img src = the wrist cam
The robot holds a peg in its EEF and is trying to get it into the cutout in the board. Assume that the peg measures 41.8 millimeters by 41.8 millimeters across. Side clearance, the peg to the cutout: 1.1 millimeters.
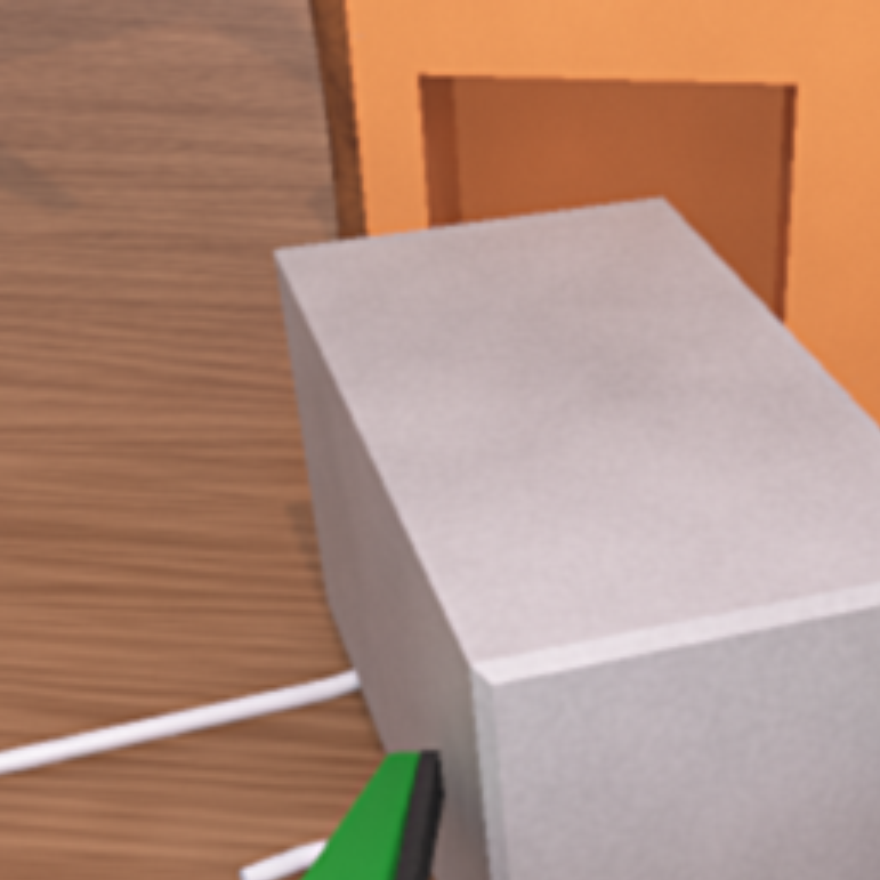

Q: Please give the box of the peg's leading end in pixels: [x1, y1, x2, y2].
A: [285, 205, 655, 584]
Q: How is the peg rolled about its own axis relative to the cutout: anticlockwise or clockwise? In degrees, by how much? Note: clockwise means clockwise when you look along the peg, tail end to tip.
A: anticlockwise, 1°
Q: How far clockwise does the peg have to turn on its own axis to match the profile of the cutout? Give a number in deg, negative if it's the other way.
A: 1
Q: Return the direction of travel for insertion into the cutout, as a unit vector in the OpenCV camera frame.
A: [0.00, -0.63, 0.78]
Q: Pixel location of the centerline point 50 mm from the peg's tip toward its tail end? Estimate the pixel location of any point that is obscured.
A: (625, 632)
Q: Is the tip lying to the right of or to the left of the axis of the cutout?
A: left
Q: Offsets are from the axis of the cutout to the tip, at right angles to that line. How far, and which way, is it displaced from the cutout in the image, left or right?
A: 12 mm left
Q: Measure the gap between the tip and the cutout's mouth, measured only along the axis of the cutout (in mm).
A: 30 mm
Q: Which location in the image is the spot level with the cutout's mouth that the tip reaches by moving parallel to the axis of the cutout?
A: (508, 293)
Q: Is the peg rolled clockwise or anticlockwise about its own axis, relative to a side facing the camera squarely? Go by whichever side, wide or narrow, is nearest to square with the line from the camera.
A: clockwise
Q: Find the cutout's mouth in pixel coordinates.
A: (609, 262)
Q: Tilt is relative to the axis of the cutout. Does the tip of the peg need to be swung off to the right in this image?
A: Yes.
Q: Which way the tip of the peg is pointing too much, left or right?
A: It points too much to the left.
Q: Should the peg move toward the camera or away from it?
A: toward
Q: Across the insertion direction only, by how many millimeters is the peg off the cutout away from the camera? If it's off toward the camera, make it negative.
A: +6 mm
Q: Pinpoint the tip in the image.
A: (485, 401)
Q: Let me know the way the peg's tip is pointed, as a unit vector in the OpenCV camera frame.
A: [-0.35, -0.59, 0.73]
